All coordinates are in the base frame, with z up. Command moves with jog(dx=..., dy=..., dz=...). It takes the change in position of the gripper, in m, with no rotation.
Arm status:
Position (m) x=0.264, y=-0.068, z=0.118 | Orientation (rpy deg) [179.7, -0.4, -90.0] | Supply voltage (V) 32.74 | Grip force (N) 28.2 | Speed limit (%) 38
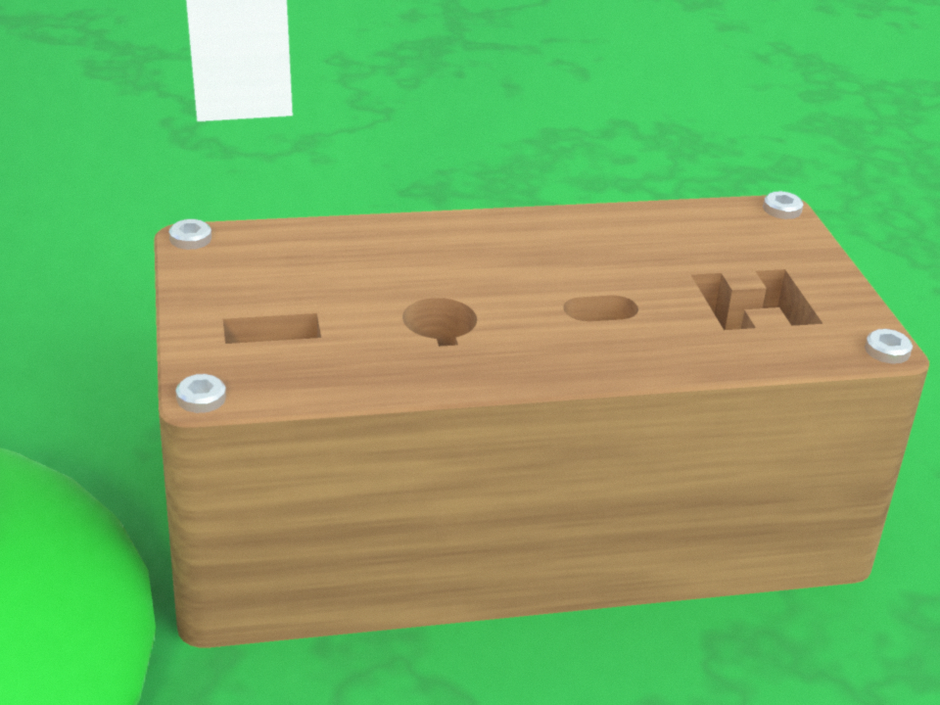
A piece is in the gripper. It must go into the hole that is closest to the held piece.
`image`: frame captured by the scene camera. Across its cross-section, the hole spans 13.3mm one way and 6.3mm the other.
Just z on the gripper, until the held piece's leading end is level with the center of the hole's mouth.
jog(dx=0.000, dy=0.000, dz=-0.034)
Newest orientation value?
[179.7, -0.4, -90.0]
